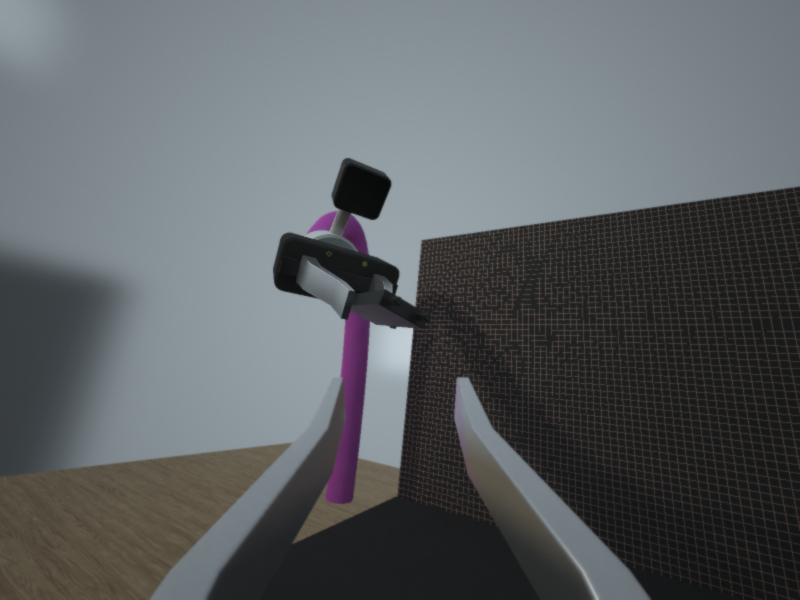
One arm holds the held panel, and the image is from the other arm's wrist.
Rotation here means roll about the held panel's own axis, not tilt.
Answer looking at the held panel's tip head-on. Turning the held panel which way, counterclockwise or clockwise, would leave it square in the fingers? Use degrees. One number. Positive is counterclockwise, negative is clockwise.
15.9

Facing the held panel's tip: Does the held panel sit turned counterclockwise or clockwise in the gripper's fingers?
Clockwise
